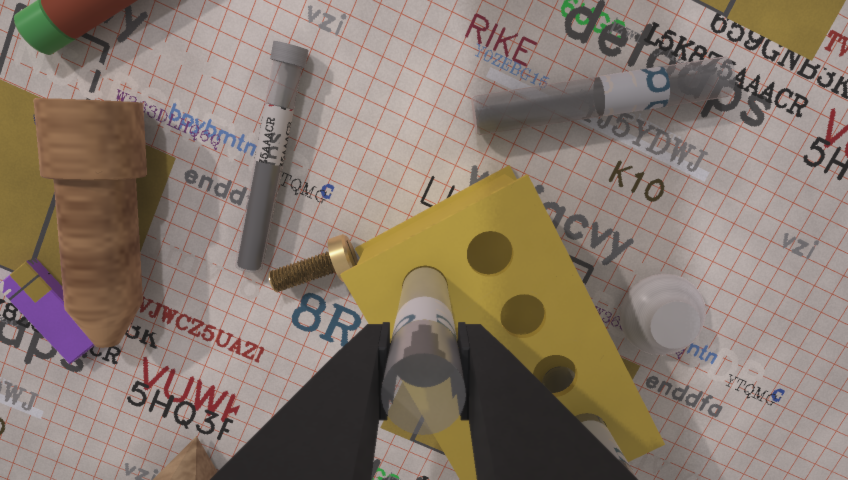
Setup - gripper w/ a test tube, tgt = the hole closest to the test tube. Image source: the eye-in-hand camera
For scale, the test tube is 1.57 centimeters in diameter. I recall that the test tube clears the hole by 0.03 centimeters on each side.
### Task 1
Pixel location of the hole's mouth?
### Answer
[425, 288]
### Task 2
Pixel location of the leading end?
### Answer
[425, 289]
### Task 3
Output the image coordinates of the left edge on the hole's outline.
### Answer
[402, 288]
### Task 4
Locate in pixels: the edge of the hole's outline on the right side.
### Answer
[448, 288]
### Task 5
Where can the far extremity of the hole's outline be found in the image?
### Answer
[425, 310]
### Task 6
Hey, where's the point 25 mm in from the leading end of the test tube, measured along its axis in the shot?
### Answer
[424, 304]
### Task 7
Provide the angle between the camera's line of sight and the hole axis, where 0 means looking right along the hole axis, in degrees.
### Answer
15.6
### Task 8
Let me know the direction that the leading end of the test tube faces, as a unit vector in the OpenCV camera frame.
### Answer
[0.00, -0.11, 0.99]
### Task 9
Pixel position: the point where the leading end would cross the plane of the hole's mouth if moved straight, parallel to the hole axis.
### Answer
[425, 287]
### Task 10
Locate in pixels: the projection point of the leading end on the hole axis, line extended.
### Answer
[425, 289]
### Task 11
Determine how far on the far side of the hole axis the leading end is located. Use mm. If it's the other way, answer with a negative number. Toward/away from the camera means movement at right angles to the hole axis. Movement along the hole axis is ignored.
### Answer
-0.1
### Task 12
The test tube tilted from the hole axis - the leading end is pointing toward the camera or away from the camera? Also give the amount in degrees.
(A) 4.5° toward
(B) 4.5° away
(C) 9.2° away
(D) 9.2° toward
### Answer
B
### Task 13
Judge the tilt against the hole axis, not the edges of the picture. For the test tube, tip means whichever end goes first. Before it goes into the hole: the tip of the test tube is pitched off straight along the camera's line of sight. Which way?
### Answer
Away from the lens
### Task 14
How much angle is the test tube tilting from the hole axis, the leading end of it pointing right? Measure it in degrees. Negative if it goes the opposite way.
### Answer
0.2
